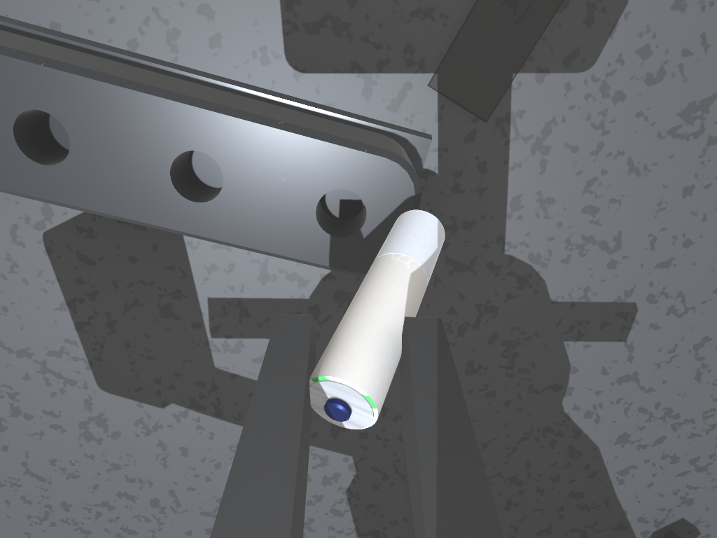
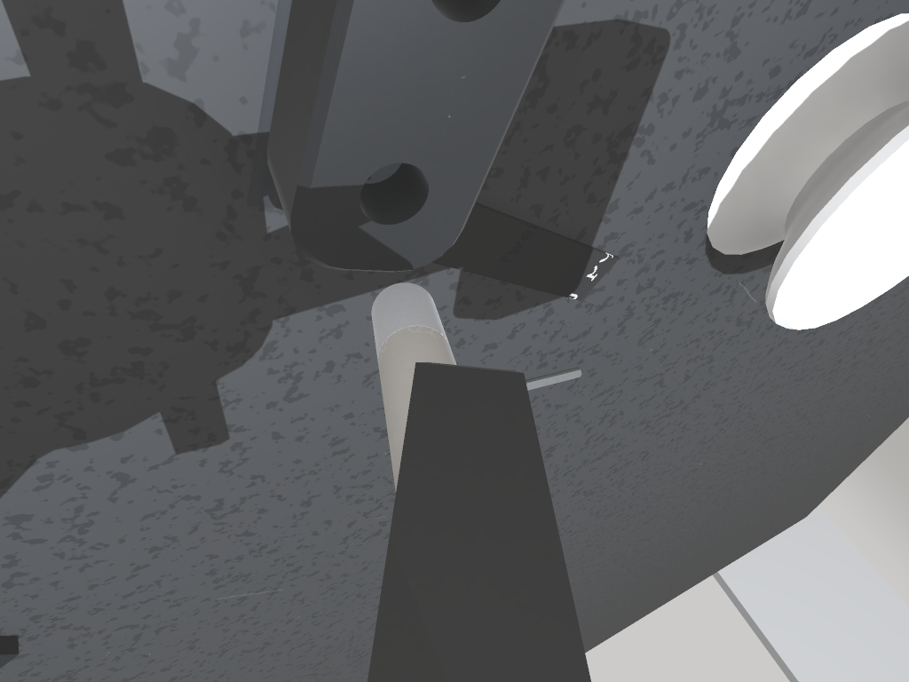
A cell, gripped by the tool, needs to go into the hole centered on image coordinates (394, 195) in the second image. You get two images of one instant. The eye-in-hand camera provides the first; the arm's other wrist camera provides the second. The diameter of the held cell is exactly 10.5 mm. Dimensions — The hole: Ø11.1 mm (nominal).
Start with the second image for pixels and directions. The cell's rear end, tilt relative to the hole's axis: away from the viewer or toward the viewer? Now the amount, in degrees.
toward, 23°
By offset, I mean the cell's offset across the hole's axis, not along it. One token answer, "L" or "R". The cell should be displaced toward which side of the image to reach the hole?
R
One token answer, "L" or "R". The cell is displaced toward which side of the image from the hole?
L
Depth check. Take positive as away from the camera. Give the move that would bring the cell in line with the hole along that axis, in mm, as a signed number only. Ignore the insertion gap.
-14.6
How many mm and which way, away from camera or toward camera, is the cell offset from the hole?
14.6 mm away from the camera.
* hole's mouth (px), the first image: (341, 213)
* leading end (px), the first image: (419, 231)
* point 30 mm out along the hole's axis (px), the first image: (335, 272)
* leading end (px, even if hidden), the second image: (403, 311)
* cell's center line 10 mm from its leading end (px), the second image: (410, 339)
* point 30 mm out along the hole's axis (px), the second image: (469, 333)
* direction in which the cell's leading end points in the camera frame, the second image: [-0.18, -0.47, 0.86]
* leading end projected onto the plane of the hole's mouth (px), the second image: (386, 274)
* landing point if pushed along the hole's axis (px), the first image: (414, 216)
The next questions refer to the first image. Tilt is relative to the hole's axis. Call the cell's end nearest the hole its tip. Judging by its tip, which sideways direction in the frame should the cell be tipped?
Left
